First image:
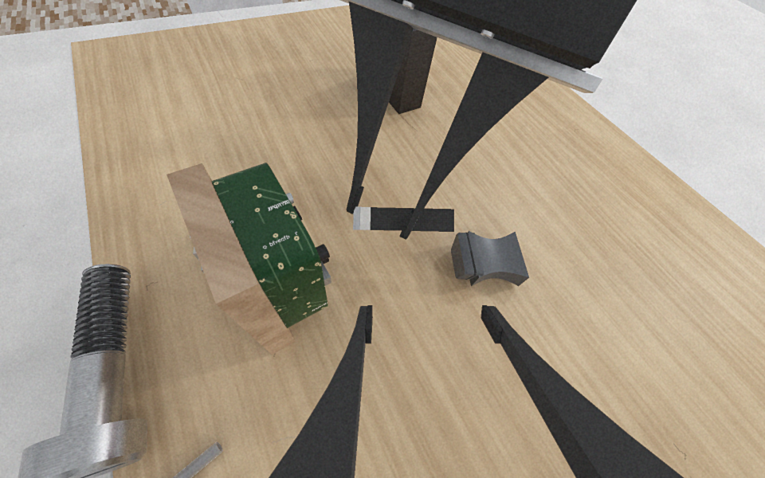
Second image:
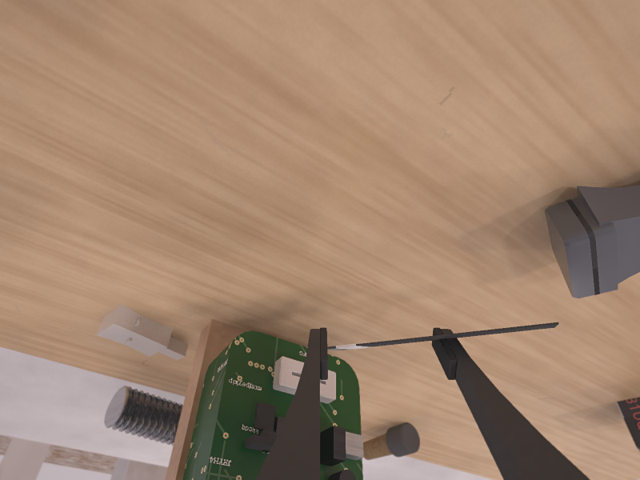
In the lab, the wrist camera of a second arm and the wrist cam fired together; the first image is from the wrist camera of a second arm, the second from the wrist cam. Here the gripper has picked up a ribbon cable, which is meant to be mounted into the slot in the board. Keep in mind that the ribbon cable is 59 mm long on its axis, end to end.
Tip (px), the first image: (353, 218)
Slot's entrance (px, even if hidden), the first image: (314, 258)
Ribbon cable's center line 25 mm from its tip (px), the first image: (395, 219)
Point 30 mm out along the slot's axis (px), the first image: (360, 236)
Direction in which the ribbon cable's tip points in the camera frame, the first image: [-1.00, -0.02, 0.00]
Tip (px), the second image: (332, 349)
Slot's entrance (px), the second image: (309, 377)
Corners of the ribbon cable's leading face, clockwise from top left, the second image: (322, 347), (340, 348), (341, 350), (322, 349)
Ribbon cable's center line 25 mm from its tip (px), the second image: (416, 340)
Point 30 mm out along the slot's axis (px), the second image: (358, 344)
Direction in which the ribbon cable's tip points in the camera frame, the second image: [-0.90, 0.20, 0.38]
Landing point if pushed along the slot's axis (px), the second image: (282, 384)
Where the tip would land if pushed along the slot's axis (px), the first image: (305, 239)
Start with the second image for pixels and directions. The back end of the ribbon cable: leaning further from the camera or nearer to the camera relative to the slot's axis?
Further
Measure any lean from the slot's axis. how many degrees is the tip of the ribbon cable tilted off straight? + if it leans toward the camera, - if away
+22°
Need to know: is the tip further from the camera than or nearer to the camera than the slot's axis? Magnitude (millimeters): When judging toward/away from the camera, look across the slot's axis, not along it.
11 mm nearer
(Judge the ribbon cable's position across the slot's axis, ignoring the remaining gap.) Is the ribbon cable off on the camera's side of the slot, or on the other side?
the camera's side
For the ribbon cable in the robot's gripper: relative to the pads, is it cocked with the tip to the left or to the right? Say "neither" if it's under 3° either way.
Left
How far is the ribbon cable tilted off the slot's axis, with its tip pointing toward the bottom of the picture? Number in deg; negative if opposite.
-26
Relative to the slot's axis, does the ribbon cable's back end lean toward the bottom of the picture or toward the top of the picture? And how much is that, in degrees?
26° down
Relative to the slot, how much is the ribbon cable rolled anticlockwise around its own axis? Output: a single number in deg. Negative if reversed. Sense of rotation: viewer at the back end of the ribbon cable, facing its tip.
23
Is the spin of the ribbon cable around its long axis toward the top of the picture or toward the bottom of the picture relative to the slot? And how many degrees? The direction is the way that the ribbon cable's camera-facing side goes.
23° down
